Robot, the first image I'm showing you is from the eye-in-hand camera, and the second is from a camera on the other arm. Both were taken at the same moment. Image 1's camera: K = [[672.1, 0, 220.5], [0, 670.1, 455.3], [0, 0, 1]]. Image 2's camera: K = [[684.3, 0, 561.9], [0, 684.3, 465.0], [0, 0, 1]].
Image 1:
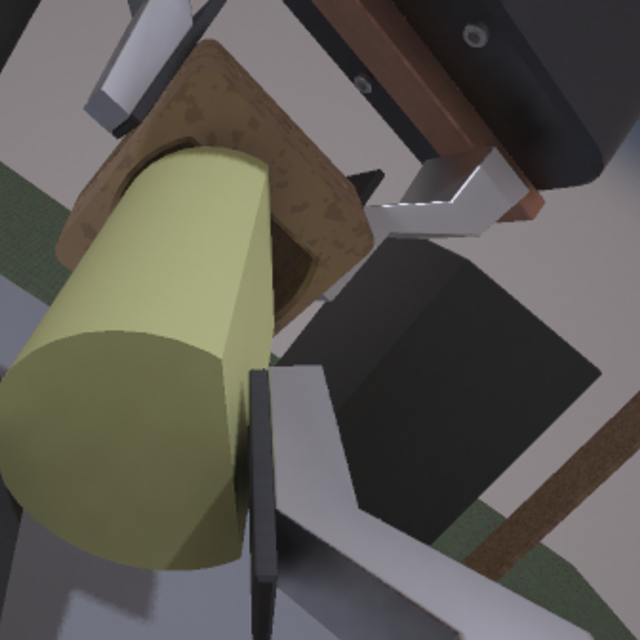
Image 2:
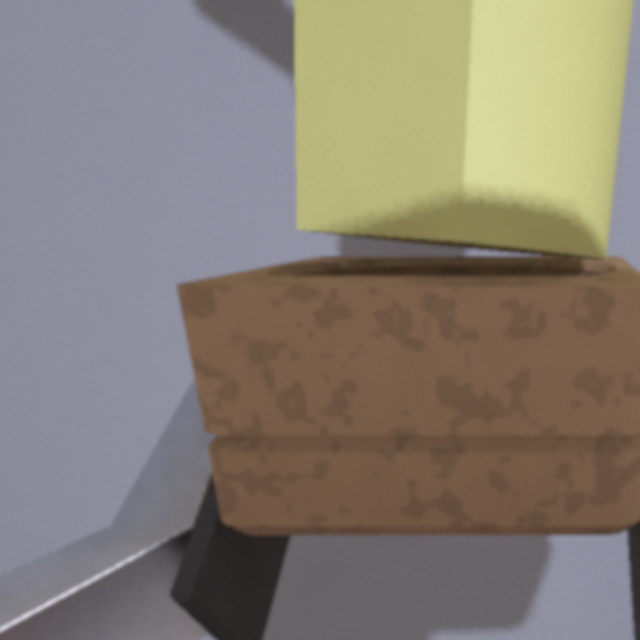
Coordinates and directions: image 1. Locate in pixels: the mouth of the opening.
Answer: (213, 247)

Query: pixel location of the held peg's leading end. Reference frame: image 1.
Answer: (213, 253)

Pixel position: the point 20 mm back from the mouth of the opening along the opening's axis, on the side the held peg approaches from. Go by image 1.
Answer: (211, 303)

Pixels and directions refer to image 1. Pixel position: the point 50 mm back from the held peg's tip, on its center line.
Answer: (154, 433)

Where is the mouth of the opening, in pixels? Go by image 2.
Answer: (448, 267)

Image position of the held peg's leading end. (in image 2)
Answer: (447, 244)

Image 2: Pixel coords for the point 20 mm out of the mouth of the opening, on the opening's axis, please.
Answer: (437, 64)

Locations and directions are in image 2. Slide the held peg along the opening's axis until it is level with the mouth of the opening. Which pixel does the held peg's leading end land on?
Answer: (448, 267)

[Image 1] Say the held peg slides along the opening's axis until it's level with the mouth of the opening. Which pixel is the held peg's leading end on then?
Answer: (213, 247)

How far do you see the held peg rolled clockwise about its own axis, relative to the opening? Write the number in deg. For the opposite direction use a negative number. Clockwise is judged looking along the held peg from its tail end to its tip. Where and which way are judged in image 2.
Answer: 42.5

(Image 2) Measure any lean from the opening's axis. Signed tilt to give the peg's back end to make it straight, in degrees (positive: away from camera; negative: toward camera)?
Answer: -3.6°

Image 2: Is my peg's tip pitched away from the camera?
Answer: No.

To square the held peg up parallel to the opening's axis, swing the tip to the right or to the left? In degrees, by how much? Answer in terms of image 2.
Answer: Right, 6.0 degrees

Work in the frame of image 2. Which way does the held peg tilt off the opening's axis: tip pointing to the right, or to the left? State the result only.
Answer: Left

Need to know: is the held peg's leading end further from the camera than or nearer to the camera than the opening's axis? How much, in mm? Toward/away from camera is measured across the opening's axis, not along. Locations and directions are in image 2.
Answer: Nearer, 0.1 mm

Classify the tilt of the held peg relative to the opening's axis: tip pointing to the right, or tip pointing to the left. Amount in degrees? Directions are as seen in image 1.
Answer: Right, 7.0 degrees

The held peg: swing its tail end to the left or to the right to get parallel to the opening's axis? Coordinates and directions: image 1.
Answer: Right
